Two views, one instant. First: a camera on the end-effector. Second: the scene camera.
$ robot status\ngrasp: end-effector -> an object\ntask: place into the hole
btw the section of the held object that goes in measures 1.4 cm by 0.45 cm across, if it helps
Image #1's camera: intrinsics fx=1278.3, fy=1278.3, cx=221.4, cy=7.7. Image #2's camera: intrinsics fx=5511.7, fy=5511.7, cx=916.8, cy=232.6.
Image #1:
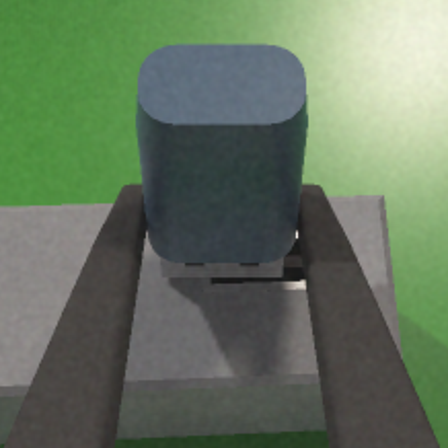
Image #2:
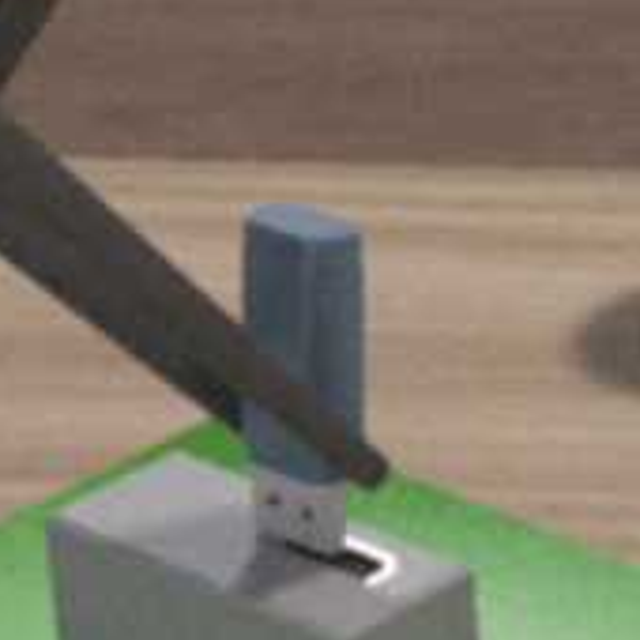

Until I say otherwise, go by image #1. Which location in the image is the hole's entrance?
[271, 260]

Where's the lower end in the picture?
[221, 260]

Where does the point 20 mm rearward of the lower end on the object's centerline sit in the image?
[221, 181]

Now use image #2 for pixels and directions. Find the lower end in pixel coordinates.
[305, 536]

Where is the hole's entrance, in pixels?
[339, 555]

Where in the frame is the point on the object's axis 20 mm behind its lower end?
[303, 378]

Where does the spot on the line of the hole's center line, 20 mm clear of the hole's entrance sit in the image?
[325, 405]

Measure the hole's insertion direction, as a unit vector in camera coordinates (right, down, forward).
[0.04, 0.91, 0.42]

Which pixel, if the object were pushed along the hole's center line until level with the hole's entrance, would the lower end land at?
[305, 541]

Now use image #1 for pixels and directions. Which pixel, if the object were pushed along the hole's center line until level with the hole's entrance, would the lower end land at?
[221, 262]

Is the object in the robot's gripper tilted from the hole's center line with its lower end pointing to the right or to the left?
Right

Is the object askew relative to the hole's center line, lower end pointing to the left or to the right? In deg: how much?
5° right

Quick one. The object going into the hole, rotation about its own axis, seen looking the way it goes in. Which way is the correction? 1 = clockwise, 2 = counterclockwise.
2

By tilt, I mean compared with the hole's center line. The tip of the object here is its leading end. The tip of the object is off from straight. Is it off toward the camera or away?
toward

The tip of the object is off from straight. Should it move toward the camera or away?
away

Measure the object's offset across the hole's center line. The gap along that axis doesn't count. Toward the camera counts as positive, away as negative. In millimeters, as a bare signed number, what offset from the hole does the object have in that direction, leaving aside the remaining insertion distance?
2

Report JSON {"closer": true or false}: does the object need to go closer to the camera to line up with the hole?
{"closer": false}
